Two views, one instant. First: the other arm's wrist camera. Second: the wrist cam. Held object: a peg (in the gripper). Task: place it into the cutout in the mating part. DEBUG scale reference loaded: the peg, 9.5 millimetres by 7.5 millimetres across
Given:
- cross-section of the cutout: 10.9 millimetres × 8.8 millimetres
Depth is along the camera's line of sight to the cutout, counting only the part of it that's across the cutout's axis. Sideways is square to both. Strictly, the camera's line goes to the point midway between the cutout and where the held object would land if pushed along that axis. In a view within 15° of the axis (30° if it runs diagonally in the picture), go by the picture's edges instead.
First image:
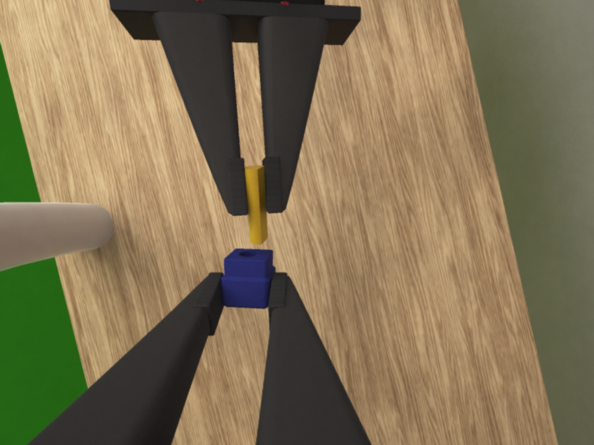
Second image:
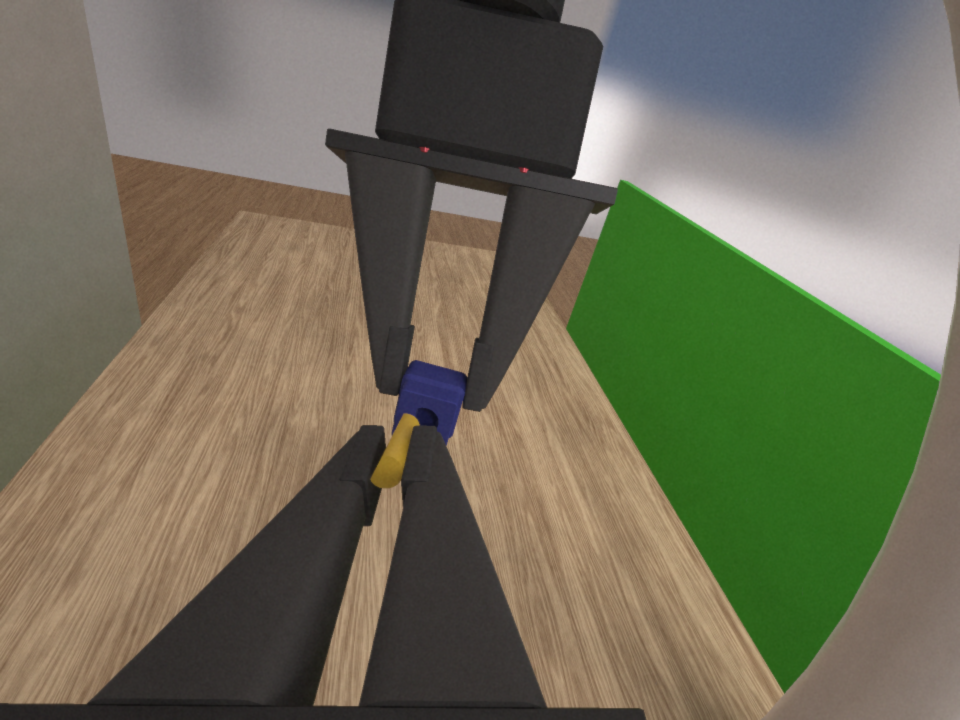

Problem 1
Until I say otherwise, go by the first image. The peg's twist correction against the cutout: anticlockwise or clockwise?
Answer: The twist correction is anticlockwise.
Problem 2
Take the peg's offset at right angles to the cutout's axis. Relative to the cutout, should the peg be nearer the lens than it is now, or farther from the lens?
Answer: Farther
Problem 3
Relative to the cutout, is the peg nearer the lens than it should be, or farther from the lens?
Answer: Nearer
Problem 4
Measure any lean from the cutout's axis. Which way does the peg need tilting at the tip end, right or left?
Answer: Left
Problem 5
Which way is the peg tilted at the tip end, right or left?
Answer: Right
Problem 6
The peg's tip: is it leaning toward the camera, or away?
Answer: away
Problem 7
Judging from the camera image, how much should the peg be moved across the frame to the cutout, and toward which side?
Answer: 5.0 mm toward the left
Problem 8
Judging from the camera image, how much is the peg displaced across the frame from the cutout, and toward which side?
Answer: 5.0 mm toward the right
